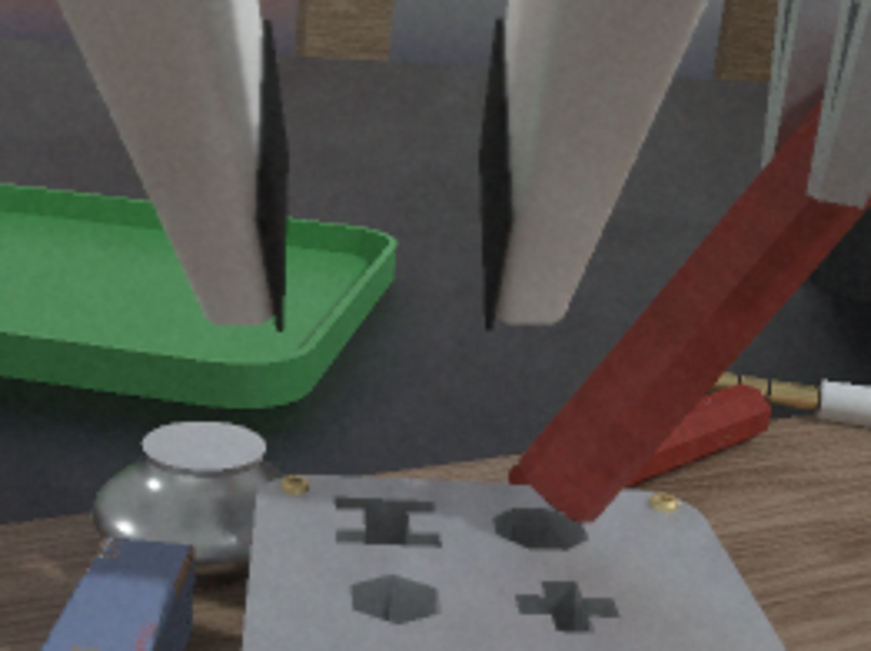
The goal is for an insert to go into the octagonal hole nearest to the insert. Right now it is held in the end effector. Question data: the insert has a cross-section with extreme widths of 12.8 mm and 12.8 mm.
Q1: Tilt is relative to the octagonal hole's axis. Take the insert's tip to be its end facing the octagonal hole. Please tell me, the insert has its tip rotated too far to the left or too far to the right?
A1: Too far to the left.
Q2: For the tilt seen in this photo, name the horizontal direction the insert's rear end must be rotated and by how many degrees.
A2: Left, 32°
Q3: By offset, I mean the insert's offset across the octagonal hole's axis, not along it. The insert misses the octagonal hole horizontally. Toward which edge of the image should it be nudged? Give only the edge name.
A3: left
